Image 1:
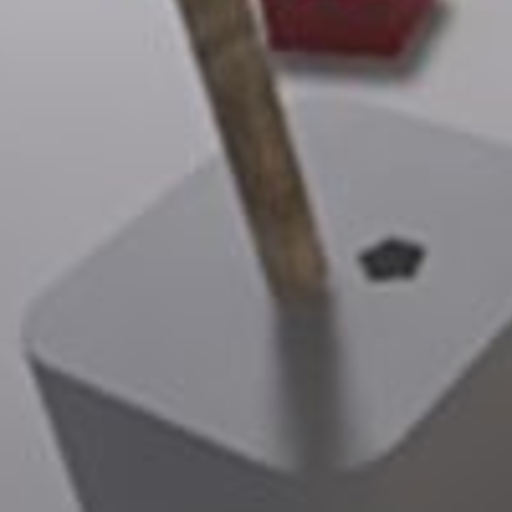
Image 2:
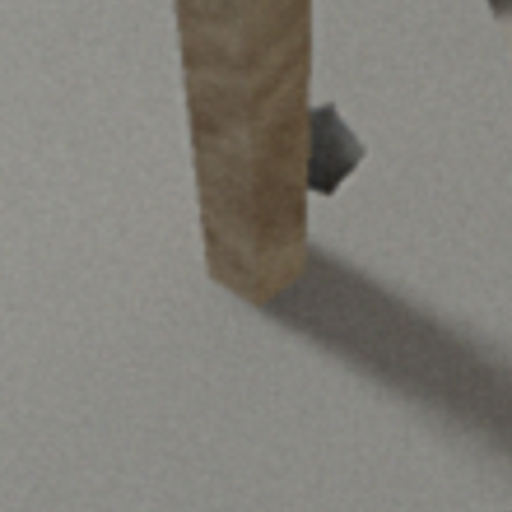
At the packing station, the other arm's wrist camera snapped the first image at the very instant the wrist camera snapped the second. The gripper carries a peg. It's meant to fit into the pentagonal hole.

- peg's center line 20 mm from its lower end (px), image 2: [251, 170]
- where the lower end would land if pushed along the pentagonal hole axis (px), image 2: [255, 264]
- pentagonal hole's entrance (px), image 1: [392, 259]
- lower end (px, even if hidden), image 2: [255, 262]
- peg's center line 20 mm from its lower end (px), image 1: [262, 167]
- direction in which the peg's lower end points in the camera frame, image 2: [0.05, 0.41, 0.91]
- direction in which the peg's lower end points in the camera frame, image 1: [0.15, 0.80, 0.59]
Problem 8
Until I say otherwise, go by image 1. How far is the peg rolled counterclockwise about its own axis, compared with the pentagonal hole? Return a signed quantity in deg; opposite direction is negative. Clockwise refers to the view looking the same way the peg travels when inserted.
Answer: -12
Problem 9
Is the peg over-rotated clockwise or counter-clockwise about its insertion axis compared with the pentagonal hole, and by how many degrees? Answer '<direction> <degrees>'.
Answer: clockwise 12
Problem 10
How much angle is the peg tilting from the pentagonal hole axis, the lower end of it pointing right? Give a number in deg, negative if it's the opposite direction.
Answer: +4
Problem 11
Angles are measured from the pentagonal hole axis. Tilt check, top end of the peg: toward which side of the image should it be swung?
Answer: Right
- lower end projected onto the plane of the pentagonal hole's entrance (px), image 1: [298, 284]
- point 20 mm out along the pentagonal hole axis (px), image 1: [372, 142]
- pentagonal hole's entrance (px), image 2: [315, 148]
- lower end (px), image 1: [298, 282]
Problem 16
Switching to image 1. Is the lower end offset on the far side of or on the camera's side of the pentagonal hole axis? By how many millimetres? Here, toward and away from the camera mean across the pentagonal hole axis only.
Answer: 1.3 mm to the camera's side
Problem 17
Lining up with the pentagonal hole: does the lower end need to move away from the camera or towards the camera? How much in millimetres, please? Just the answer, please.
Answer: 1.3 mm away
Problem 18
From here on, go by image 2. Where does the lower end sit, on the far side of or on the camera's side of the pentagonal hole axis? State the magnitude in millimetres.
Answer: 12.5 mm to the camera's side
